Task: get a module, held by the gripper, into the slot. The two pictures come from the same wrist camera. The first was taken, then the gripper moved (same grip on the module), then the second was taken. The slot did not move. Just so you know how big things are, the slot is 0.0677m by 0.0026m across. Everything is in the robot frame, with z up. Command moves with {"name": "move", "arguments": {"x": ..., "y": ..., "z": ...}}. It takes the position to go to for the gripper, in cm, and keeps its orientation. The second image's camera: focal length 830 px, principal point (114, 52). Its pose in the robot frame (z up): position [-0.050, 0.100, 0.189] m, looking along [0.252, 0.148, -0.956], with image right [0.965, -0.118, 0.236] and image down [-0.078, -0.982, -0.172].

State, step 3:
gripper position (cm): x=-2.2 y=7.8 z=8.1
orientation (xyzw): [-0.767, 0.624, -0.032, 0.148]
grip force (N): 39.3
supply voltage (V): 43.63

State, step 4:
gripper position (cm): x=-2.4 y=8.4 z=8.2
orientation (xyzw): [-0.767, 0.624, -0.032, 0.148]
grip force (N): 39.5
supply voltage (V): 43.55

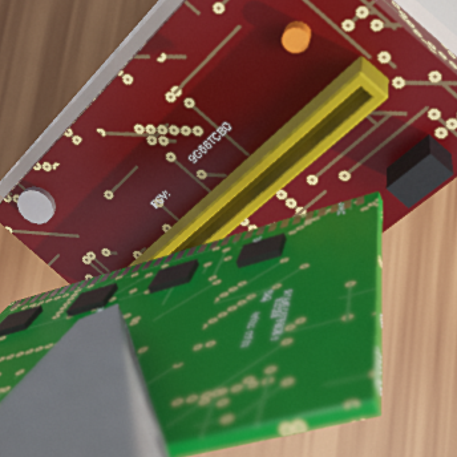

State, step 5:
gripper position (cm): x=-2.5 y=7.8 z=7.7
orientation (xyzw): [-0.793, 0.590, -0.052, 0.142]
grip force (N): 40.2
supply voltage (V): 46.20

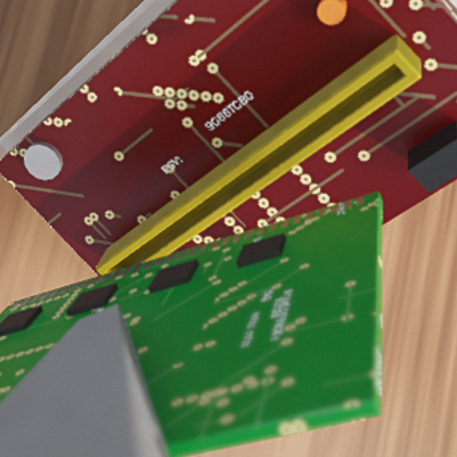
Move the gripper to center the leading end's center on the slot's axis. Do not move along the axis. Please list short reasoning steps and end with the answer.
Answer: Now at x=-2.5 y=7.8 z=7.7
Move by x=0.6 y=0.5 z=0.7
x: -2.5 + 0.6 = -1.9
y: 7.8 + 0.5 = 8.3
z: 7.7 + 0.7 = 8.4
Answer: {"name": "move", "arguments": {"x": -1.9, "y": 8.3, "z": 8.4}}

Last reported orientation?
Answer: [-0.793, 0.590, -0.052, 0.142]

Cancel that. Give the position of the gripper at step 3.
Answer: x=-2.2 y=7.8 z=8.1
